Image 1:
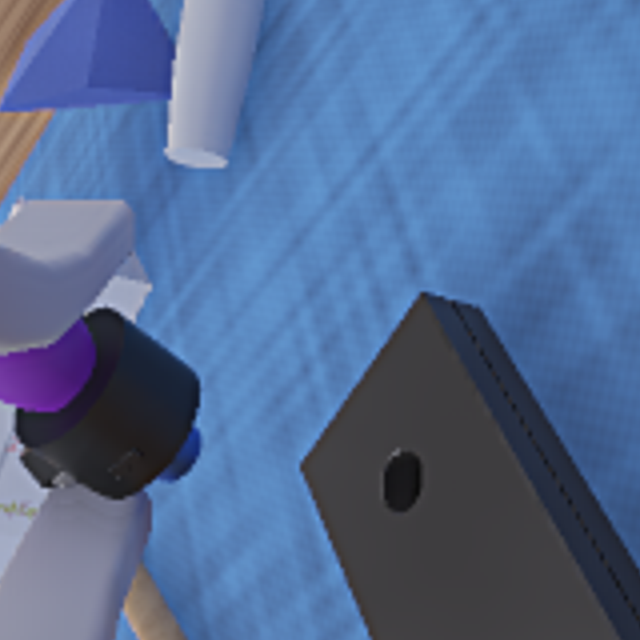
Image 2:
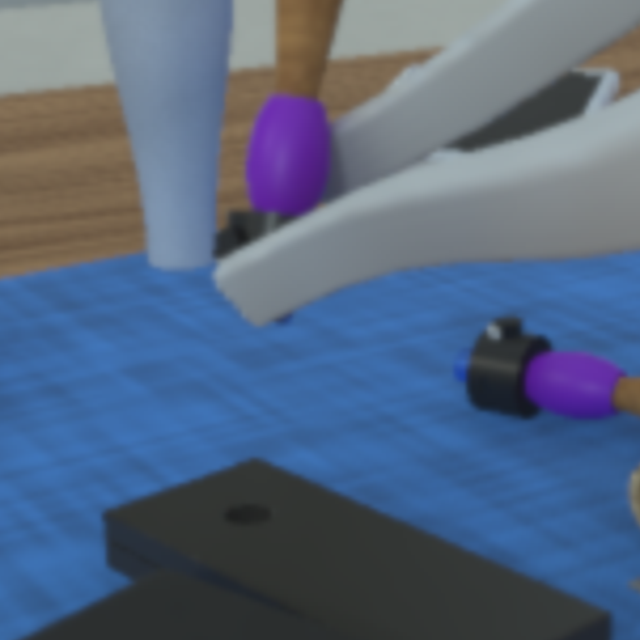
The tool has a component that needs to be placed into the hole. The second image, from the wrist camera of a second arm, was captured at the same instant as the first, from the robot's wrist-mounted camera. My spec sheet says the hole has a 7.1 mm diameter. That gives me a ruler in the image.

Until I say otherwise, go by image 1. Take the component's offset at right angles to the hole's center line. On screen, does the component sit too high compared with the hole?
No
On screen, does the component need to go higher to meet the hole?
Yes
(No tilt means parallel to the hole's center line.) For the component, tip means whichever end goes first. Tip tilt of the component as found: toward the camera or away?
As found, the tip is tilted 6.9° away from the camera.
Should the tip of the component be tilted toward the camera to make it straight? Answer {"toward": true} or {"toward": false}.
{"toward": true}
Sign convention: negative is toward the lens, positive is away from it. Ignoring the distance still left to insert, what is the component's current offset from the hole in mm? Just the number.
-4
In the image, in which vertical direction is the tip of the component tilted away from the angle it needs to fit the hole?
Down
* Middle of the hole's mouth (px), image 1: (401,481)
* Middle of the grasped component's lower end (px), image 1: (179,455)
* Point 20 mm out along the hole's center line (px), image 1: (245,454)
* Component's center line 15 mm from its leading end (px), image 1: (62,372)
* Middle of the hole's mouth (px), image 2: (248,513)
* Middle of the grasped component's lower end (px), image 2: (267,321)
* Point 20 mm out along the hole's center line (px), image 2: (241,383)
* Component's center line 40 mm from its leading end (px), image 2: (305,28)
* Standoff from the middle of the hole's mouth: 30 mm
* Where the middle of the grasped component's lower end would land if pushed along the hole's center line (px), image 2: (276,518)
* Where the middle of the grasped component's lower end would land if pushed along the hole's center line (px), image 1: (424,496)
